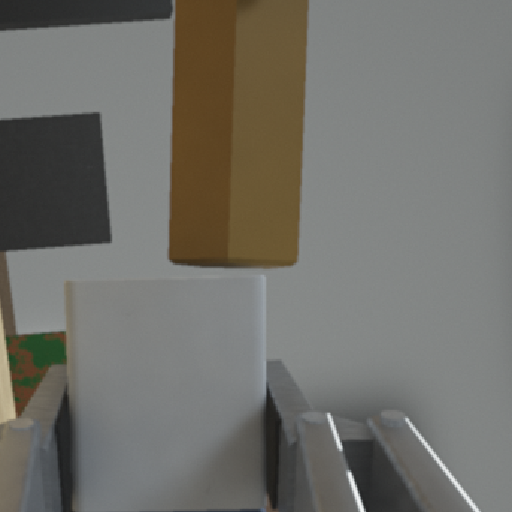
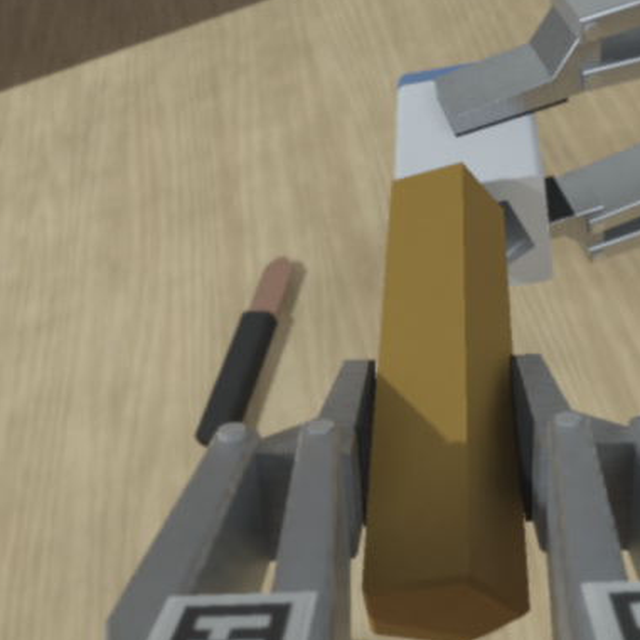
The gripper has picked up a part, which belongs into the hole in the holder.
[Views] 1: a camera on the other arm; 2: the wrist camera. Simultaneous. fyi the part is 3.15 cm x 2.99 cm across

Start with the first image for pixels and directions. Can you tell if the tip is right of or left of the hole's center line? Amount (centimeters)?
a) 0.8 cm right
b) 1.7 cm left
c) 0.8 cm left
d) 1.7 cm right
d
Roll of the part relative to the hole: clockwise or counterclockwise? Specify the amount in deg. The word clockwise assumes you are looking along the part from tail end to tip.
8° counterclockwise
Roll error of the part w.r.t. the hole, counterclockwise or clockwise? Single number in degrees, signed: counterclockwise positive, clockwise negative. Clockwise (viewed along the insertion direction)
8
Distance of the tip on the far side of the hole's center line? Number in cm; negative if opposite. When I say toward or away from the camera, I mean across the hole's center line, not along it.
0.8
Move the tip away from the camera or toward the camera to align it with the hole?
toward
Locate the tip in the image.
(233, 266)
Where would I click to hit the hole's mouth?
(164, 278)
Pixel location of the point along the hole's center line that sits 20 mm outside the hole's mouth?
(162, 193)
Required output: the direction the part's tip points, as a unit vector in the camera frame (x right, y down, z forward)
[-0.03, 1.00, 0.09]
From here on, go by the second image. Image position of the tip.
(442, 206)
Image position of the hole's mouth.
(478, 241)
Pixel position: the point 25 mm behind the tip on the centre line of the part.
(442, 270)
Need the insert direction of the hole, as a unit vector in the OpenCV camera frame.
[-0.02, -0.80, 0.60]
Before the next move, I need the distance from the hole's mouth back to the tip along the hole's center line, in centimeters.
0.3
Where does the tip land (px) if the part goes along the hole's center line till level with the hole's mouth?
(442, 200)
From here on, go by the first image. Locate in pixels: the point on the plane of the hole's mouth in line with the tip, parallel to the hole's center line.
(233, 277)
